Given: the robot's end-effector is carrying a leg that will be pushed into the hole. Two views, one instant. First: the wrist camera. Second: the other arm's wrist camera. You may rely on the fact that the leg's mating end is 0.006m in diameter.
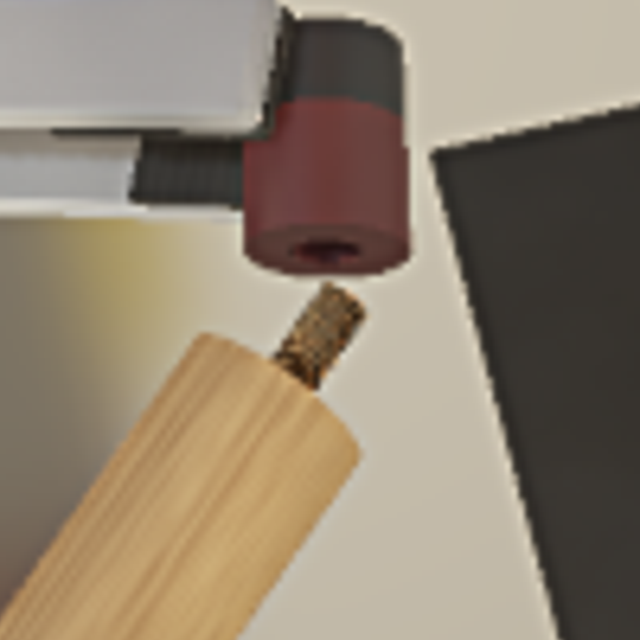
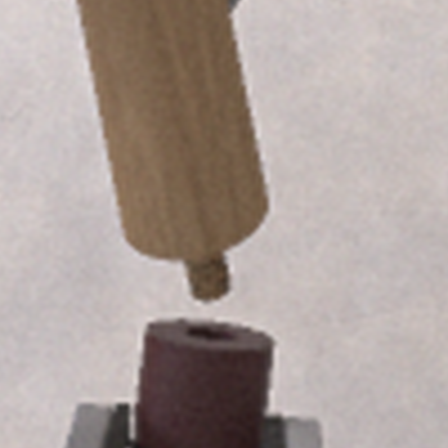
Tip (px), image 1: (345, 300)
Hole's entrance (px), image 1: (326, 252)
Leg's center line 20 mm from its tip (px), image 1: (237, 455)
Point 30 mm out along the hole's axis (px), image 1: (330, 545)
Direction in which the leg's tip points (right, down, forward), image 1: [0.60, -0.69, 0.42]
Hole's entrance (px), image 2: (210, 333)
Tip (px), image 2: (211, 288)
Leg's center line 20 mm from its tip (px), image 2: (186, 169)
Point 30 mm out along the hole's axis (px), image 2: (235, 115)
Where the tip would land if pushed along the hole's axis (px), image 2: (206, 330)
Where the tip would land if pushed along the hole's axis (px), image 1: (344, 248)

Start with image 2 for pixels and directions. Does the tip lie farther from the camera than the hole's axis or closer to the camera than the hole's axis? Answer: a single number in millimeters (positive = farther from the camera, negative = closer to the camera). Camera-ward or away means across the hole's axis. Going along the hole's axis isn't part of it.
2.2

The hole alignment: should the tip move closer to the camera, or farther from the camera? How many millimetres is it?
2.2 mm closer

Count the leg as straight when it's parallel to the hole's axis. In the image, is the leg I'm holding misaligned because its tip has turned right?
Yes

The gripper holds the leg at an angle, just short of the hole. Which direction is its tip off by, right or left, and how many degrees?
Right, 15 degrees

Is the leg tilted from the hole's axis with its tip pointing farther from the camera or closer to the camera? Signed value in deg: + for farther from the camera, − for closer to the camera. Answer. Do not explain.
31

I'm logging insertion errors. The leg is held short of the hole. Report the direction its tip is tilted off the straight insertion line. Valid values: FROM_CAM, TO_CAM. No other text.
FROM_CAM

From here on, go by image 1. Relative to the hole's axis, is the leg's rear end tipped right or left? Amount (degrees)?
33° left

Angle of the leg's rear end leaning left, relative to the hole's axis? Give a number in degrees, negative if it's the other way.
33
